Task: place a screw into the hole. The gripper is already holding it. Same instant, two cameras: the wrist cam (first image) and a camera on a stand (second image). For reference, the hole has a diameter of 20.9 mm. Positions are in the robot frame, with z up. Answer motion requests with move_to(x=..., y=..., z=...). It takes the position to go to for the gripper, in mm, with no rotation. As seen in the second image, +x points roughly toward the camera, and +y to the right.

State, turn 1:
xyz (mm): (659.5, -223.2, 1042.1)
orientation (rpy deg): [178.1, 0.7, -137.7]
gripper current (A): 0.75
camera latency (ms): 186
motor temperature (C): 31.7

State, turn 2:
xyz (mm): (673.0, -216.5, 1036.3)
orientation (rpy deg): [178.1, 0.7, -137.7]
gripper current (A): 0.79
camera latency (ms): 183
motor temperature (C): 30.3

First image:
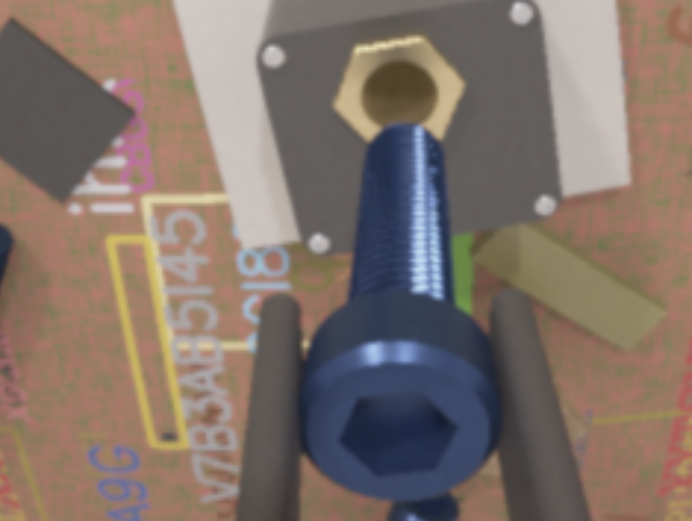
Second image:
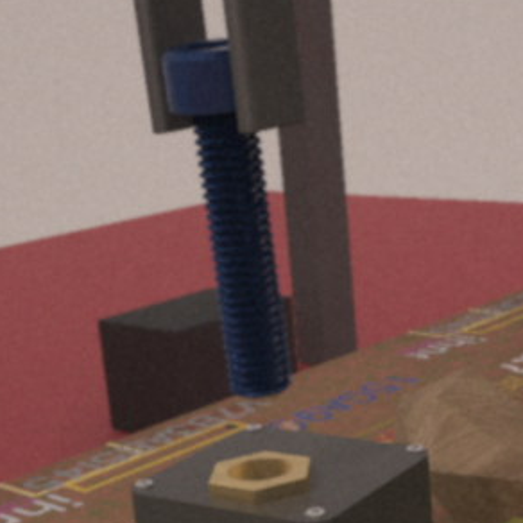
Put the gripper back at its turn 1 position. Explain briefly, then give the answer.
Now at (673.0, -216.5, 1036.3)
Move by (-13.5, -6.7, 5.8)
x: 673.0 - 13.5 = 659.5
y: -216.5 - 6.7 = -223.2
z: 1036.3 + 5.8 = 1042.1
Final answer: move_to(x=659.5, y=-223.2, z=1042.1)
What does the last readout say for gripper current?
0.79 A
